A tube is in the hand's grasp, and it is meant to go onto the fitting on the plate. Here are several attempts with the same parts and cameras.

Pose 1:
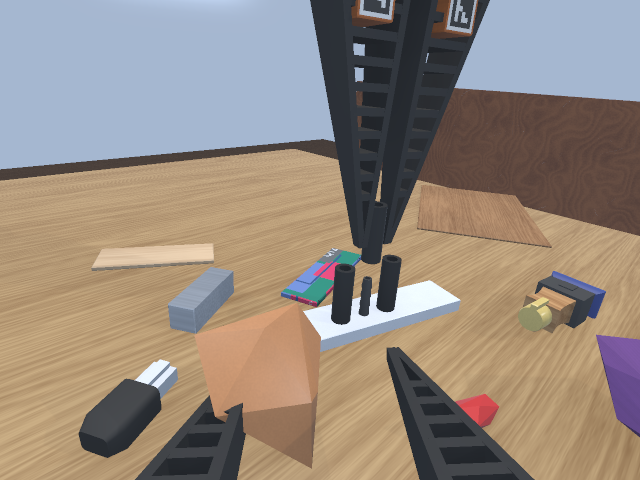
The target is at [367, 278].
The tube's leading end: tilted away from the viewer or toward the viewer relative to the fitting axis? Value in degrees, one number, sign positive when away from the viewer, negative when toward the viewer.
0.5

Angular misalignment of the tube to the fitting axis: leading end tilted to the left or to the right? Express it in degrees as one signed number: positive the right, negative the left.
0.1
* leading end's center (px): [370, 260]
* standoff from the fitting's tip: 10.1 mm

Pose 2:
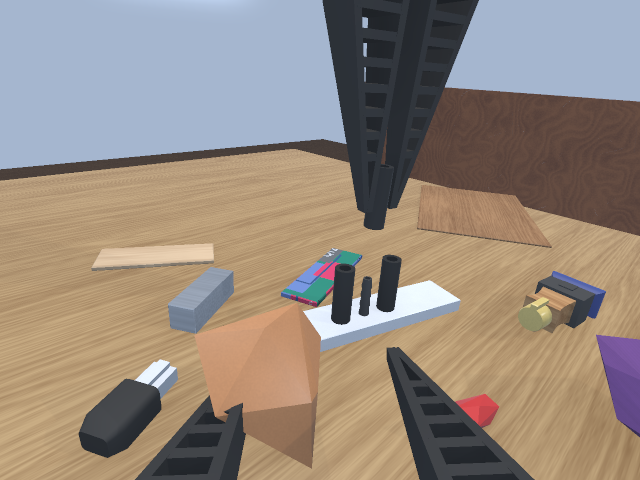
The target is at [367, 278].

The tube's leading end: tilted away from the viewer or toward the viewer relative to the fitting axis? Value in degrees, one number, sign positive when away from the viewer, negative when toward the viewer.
-1.6

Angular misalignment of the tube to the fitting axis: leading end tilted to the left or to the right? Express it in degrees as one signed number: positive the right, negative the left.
-2.3
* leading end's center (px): [373, 226]
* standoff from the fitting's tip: 30.0 mm

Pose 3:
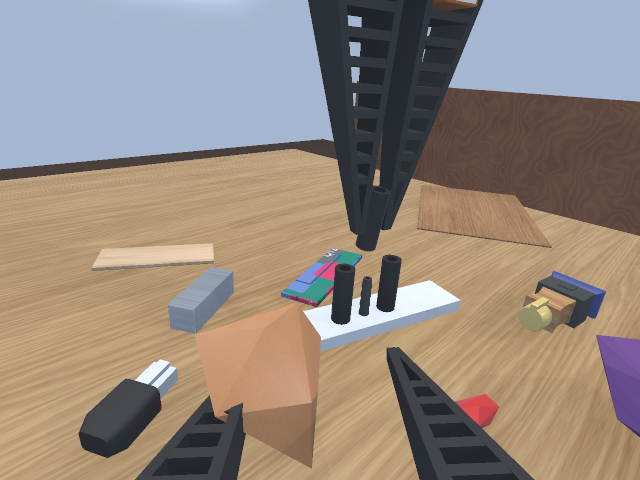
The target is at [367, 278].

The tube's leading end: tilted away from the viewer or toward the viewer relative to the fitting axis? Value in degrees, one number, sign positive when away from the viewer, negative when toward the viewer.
4.3

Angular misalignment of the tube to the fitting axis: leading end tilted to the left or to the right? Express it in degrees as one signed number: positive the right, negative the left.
-7.1
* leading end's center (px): [365, 246]
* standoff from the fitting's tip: 20.1 mm

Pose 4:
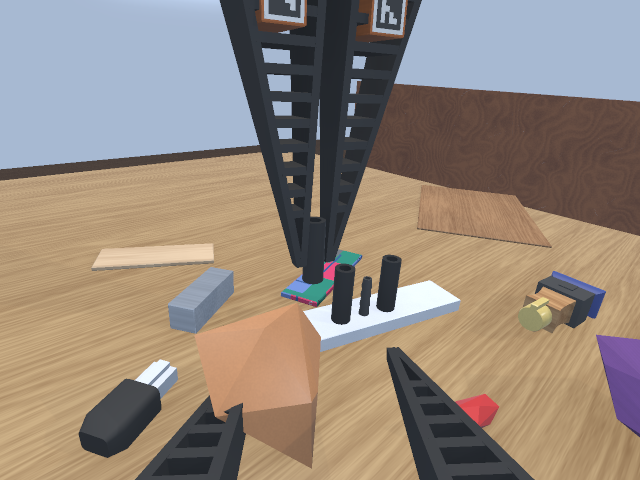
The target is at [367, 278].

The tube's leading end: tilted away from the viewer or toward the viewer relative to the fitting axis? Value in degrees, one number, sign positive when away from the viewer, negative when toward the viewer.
-1.6

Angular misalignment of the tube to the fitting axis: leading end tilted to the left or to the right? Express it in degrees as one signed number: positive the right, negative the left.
1.2
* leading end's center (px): [312, 279]
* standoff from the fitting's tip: 5.6 mm

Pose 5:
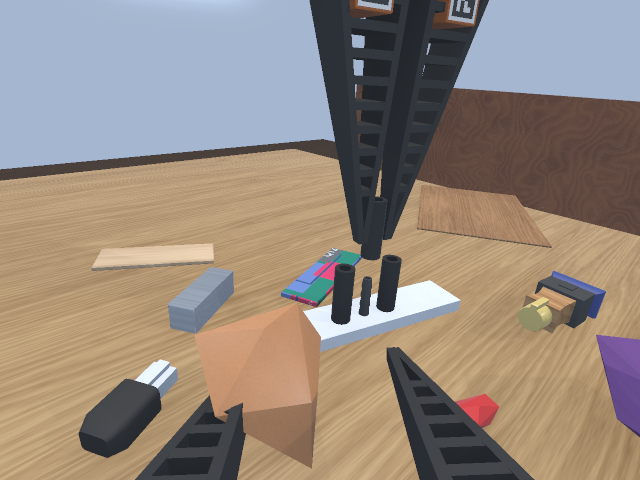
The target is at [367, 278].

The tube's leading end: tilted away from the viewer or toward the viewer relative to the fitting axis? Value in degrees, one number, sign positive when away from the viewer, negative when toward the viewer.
0.0

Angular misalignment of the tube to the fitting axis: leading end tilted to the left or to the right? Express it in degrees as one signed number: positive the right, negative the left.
0.0
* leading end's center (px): [370, 256]
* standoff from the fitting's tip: 13.2 mm

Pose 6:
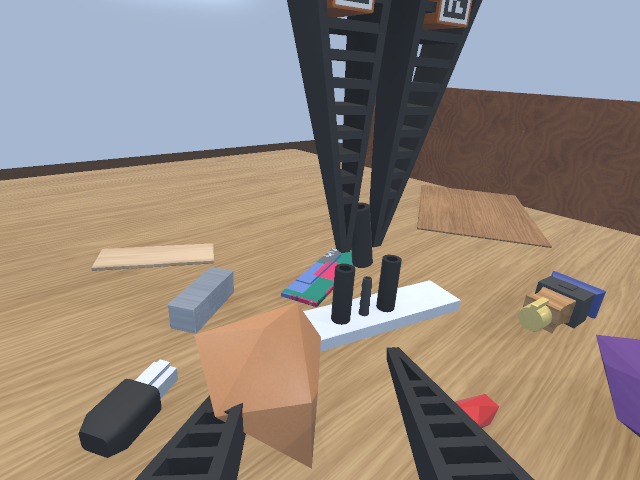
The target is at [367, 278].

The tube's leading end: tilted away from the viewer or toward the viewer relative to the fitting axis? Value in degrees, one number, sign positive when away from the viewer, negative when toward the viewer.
5.9

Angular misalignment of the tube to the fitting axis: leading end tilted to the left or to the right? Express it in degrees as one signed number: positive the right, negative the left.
8.6
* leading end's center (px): [362, 263]
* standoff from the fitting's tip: 12.1 mm
